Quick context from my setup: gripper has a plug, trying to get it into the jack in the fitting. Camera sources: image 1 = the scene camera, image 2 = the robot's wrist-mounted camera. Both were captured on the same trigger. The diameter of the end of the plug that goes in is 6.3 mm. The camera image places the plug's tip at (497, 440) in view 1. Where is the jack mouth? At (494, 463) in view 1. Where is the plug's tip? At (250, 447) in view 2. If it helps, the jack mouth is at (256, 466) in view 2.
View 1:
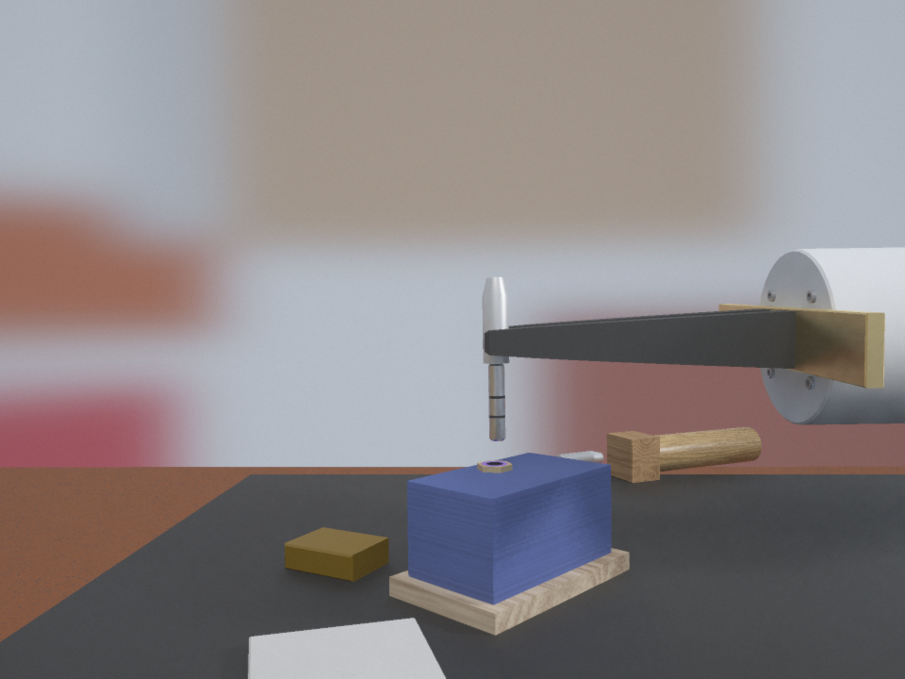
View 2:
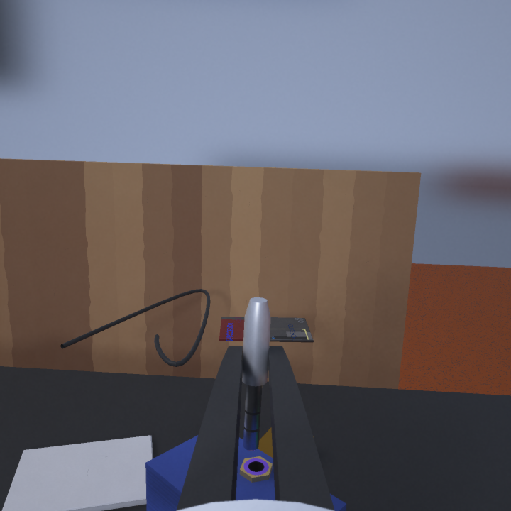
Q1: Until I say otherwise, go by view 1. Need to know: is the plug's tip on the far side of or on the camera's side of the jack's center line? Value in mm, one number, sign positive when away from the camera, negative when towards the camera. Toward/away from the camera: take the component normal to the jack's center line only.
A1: -2.4
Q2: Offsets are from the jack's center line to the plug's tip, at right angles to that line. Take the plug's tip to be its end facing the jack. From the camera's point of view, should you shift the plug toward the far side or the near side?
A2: The far side
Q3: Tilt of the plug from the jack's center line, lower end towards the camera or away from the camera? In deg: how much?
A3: towards, 1.0 degrees
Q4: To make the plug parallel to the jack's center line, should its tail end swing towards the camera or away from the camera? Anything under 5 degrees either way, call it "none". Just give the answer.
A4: none
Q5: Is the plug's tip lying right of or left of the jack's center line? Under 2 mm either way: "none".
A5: none
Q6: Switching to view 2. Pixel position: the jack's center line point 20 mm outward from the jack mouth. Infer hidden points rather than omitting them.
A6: (257, 423)
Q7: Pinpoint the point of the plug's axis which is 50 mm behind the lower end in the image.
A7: (256, 332)
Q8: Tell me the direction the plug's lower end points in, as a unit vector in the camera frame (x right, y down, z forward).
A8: [-0.05, 0.98, 0.22]
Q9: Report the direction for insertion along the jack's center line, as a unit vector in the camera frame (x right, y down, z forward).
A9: [-0.03, 0.98, 0.22]
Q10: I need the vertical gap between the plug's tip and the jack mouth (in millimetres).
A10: 9.5 mm
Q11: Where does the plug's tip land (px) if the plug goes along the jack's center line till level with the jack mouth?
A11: (250, 468)
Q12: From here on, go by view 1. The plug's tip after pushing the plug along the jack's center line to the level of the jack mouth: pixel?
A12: (497, 465)
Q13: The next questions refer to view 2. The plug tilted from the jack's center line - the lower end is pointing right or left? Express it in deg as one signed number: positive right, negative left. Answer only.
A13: -1.0
